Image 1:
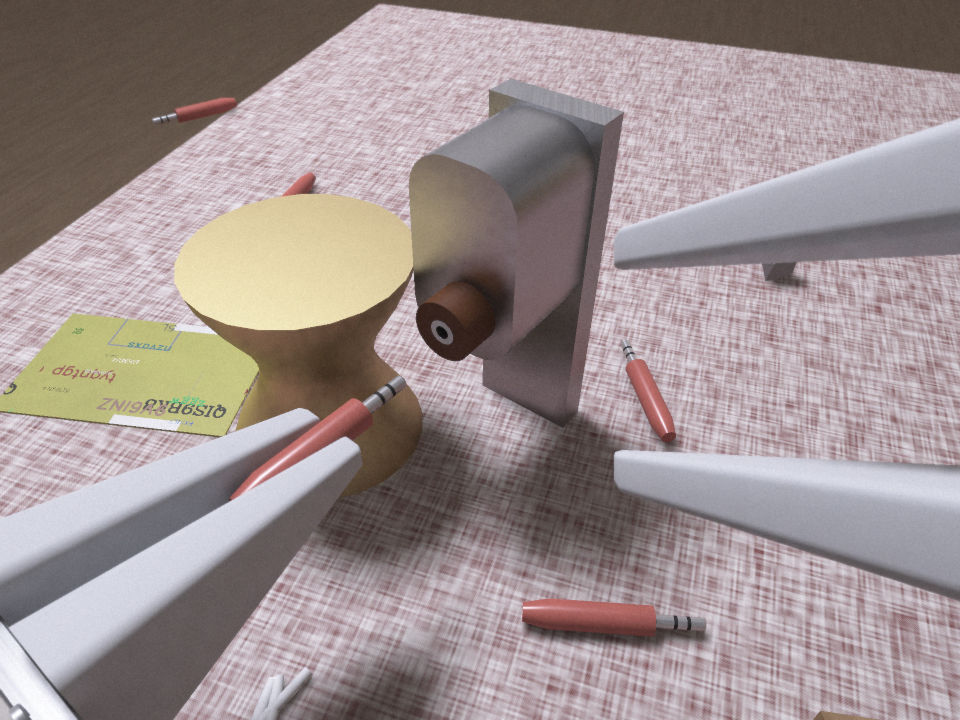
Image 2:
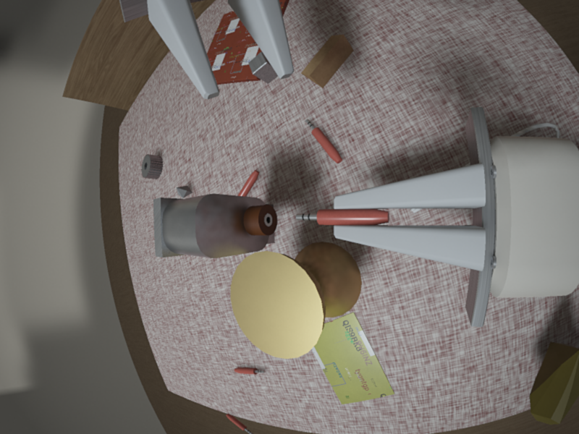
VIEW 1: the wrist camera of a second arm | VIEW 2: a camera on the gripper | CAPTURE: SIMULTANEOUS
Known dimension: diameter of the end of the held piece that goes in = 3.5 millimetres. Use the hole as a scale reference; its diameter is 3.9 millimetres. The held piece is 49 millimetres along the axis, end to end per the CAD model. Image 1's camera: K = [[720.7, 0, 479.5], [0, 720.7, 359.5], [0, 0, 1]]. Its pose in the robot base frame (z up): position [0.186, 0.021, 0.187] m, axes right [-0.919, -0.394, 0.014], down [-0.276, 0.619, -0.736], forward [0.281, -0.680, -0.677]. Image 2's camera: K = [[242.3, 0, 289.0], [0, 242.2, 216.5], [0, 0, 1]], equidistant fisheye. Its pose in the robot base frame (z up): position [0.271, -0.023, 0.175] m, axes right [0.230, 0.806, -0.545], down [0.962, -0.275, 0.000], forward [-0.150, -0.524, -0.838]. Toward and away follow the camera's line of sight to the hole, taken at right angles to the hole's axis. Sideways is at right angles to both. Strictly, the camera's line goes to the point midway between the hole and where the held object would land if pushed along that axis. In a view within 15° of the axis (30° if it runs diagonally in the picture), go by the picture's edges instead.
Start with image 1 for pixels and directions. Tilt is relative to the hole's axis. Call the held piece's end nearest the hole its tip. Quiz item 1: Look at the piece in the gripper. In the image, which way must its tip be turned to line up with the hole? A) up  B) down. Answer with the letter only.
A
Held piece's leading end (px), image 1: (402, 380)
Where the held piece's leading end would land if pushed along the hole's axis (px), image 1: (445, 344)
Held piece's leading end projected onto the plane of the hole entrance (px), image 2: (272, 218)
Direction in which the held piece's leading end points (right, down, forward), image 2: [-0.84, 0.00, 0.55]

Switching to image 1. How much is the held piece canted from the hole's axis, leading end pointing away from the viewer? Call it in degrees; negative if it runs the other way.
-1.5
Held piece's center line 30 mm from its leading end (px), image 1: (308, 453)
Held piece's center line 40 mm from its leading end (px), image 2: (369, 217)
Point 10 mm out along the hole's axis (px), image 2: (282, 219)
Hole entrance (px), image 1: (442, 332)

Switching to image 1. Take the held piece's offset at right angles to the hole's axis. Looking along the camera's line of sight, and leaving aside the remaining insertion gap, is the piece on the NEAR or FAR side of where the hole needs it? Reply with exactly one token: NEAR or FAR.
FAR

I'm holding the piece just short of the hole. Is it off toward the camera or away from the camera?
It's off away from the camera.
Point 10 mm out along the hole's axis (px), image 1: (416, 353)
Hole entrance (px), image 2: (268, 220)
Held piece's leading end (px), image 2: (296, 217)

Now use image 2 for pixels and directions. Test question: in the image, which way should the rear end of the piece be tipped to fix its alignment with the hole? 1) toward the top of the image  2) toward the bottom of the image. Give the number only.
1

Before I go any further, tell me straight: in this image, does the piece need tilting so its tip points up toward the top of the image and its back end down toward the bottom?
No

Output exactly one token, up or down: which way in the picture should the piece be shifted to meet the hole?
down

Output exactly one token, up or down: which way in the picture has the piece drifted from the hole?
up
